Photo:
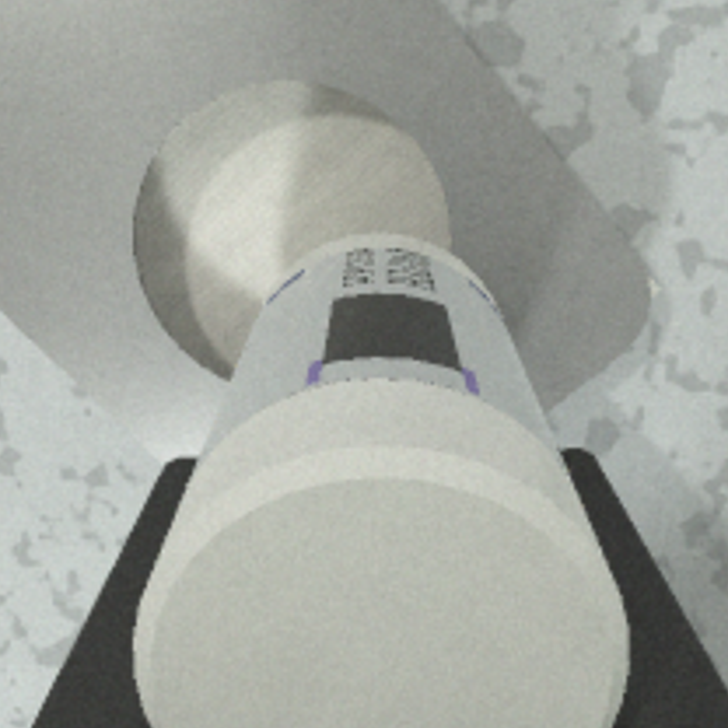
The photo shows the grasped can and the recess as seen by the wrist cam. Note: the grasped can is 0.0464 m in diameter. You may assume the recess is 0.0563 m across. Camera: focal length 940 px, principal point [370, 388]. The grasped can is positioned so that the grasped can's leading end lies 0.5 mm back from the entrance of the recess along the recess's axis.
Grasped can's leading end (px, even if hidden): [378, 356]
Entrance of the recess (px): [292, 247]
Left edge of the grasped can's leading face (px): [263, 341]
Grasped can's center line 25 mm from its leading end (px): [379, 408]
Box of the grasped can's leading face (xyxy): [264, 242, 494, 460]
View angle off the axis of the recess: 12.7 degrees
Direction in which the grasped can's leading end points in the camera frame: [0.01, -0.36, 0.93]
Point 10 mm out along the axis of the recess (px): [287, 260]
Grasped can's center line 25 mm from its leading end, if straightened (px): [380, 406]
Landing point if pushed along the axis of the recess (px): [378, 355]
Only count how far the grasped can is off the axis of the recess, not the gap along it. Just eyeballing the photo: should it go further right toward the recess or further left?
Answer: It should go further left.
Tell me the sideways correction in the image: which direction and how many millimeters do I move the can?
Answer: Left, 17.8 mm
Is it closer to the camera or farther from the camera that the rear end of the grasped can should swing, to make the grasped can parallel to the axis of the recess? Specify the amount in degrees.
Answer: 0.8 degrees closer
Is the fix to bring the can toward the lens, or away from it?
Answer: Toward the lens, 17.8 mm.
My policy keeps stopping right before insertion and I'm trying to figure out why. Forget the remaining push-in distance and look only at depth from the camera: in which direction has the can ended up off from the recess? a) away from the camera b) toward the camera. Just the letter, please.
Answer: a
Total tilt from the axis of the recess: 0.8 degrees
